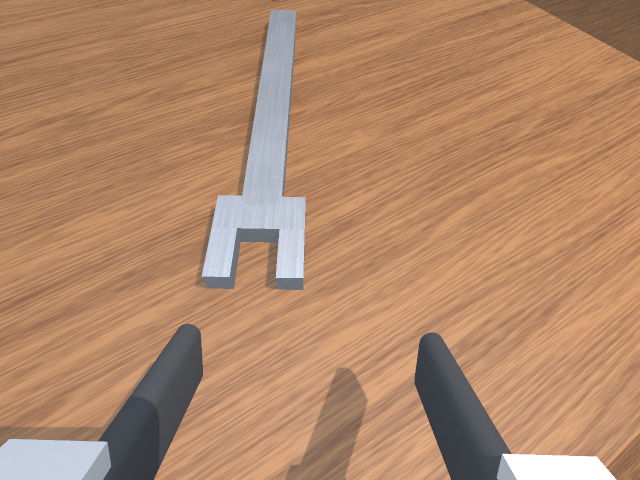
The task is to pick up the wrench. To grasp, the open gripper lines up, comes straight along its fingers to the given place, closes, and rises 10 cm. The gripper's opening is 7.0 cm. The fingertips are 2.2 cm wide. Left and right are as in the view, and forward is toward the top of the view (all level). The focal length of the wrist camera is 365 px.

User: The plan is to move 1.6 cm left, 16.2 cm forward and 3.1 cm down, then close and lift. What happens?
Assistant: It's held firmly, and lifts cleanly.

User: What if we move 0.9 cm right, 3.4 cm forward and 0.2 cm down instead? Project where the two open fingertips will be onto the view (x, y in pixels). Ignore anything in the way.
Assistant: (243, 267) and (426, 274)

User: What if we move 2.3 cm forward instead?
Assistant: (213, 288) and (407, 295)
